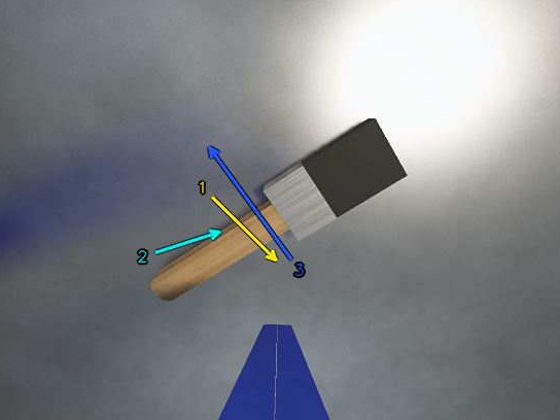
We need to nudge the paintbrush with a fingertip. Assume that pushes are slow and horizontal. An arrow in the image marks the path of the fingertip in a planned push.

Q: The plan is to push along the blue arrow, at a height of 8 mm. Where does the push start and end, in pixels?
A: From [290, 258] to [210, 148]

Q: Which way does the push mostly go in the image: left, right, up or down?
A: up

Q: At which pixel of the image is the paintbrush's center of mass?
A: [282, 212]

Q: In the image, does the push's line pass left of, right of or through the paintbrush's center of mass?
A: Left of it

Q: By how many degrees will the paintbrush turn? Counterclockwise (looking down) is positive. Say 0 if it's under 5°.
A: -46
